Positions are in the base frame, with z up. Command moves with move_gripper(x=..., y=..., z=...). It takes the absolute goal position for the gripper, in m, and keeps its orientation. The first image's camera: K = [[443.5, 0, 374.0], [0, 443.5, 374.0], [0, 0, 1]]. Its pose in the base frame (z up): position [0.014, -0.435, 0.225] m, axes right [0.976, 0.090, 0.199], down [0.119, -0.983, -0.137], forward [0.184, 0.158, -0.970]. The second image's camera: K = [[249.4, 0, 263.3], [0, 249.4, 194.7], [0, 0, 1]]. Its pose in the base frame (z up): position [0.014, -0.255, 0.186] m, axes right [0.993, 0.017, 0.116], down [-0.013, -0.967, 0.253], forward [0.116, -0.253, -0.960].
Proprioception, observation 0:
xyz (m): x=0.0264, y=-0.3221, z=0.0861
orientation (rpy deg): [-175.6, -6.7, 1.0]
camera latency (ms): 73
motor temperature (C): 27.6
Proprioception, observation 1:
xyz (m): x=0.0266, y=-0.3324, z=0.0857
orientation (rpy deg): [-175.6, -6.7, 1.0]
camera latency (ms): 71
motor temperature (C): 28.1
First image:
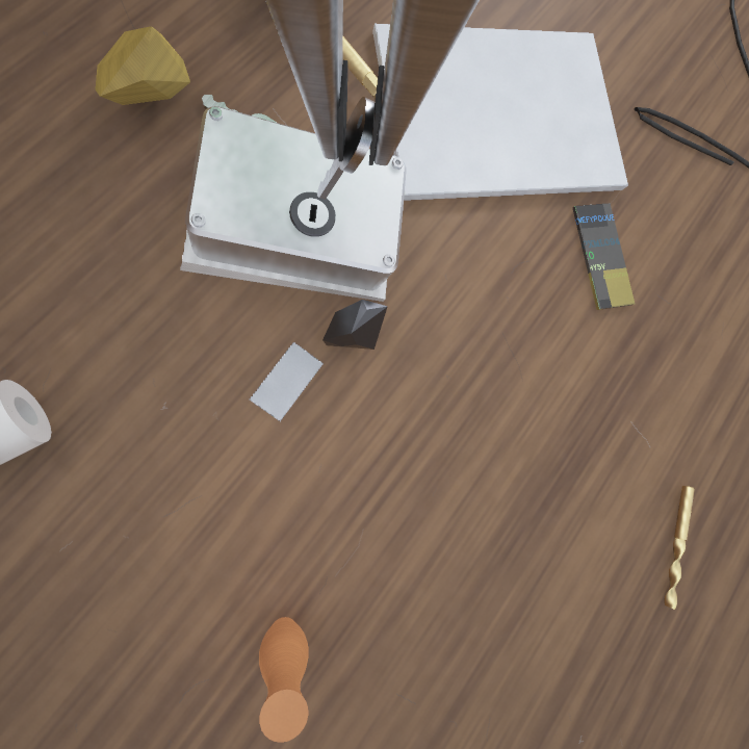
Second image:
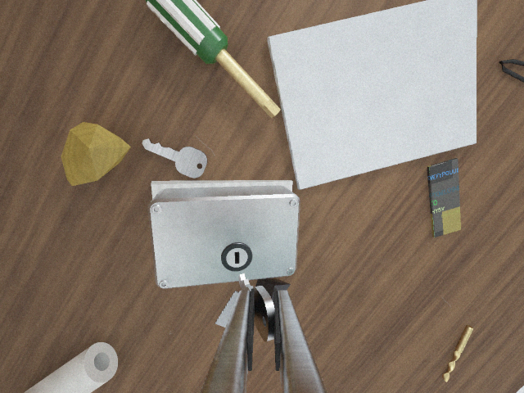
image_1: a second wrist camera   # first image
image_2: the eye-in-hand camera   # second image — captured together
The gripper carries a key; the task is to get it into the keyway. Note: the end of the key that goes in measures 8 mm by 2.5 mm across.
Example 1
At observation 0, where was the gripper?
x=0.0264, y=-0.3221, z=0.0861

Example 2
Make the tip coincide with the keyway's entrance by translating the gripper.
move_gripper(x=0.0248, y=-0.3305, z=0.0657)
